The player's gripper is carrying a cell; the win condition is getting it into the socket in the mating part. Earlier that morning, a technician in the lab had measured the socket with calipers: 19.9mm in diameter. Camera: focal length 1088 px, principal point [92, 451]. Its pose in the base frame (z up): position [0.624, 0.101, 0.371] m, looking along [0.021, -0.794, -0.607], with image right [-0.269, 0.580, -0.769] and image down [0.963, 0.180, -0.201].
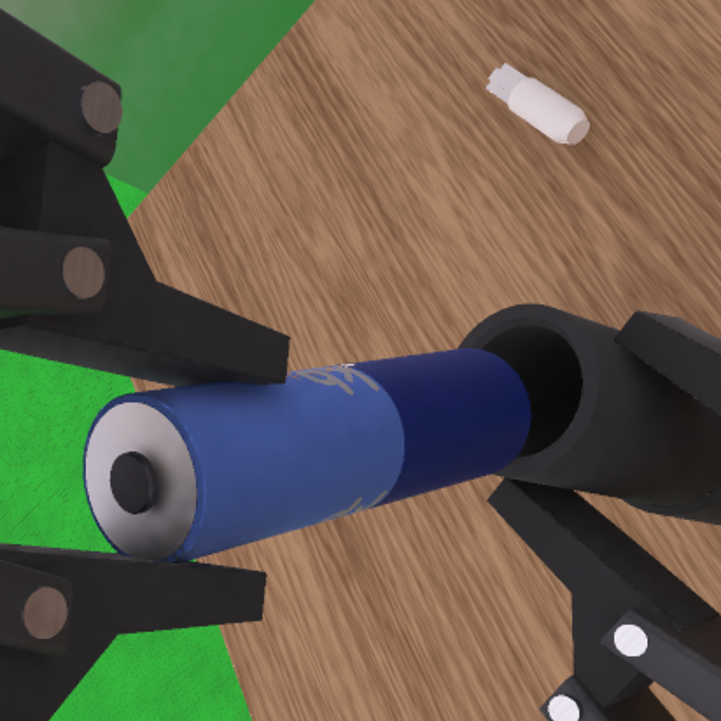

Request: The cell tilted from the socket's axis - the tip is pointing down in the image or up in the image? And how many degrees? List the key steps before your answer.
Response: Tip at [470, 412]
50 mm back along its center line: [235, 461]
If it were straight, that would be at [201, 349]
The difference has a component of 97.2 px down in the image
At about 8.81 px/mm, that's 97.2 / 8.81 = 11.0 mm
Its back end leans asin(11.0 / 50) = 13° that way, so its tip points up in the image
=> up, 13 deg
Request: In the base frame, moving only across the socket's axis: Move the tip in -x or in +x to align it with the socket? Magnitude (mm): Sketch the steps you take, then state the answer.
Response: Move down in the image ≈ -4.7 mm, along [0.99, -0.07, -0.09]
Move away from the camera ≈ 1.5 mm, along [-0.07, -1.00, -0.04]
x: -4.7 × 0.99 + 1.5 × -0.07 = -4.8 mm
=> -x, 4.8 mm
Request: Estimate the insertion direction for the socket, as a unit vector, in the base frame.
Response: [-0.09, 0.05, -0.99]
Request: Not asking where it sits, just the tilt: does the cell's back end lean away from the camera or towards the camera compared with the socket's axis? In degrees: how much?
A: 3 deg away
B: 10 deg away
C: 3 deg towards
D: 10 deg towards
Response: D
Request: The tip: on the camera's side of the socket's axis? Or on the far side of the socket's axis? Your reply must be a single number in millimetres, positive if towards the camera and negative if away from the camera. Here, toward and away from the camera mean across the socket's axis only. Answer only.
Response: +1.5
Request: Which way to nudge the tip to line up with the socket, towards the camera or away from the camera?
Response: away
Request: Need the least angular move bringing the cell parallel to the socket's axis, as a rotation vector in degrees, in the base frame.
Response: [9, -13, -1]
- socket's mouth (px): [515, 390]
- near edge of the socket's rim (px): [574, 404]
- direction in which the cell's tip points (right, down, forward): [0.75, -0.13, 0.65]
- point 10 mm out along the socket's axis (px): [473, 379]
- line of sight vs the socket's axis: 36 deg
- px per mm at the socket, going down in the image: 6.9
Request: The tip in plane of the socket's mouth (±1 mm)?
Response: no
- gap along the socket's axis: 10.5 mm
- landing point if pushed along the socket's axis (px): [514, 422]
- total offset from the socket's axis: 4.9 mm
